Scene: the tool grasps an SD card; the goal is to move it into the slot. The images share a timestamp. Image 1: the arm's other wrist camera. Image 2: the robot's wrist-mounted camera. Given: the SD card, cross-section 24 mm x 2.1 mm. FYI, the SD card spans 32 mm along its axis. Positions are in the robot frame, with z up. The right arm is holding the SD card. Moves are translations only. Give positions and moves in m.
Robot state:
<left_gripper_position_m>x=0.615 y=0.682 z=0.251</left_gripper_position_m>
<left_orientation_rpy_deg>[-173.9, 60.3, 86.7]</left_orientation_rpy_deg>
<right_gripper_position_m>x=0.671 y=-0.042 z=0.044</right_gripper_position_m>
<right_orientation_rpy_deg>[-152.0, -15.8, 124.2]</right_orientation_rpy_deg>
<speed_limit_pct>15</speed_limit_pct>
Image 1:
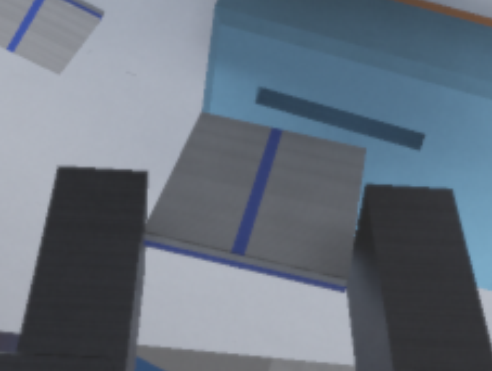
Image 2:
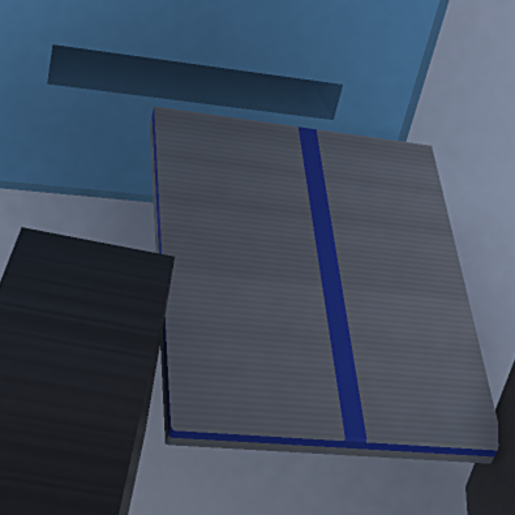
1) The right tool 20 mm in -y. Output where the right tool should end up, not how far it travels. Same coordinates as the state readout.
x=0.671 y=-0.062 z=0.044
